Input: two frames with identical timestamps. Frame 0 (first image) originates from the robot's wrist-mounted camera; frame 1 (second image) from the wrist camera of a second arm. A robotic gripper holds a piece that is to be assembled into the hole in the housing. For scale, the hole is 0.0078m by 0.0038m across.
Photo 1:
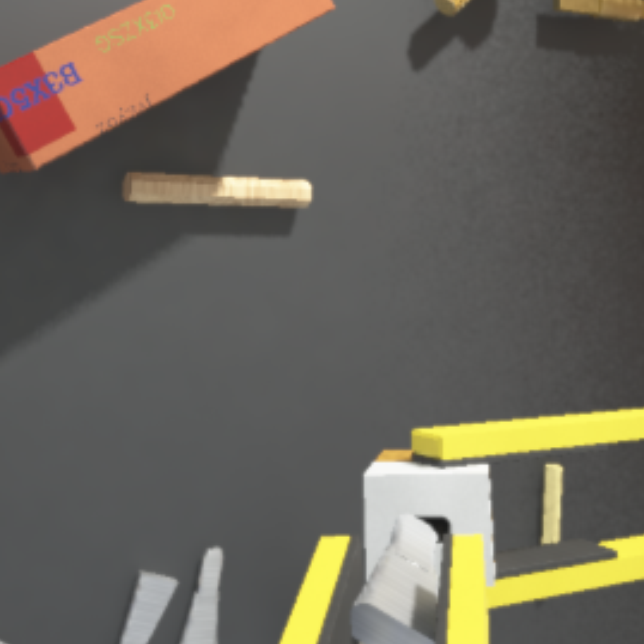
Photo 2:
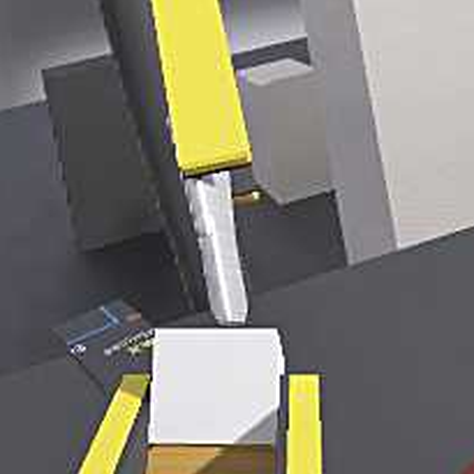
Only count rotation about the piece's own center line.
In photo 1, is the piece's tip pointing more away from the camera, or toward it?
away
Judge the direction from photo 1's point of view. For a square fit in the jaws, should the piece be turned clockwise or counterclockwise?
counterclockwise
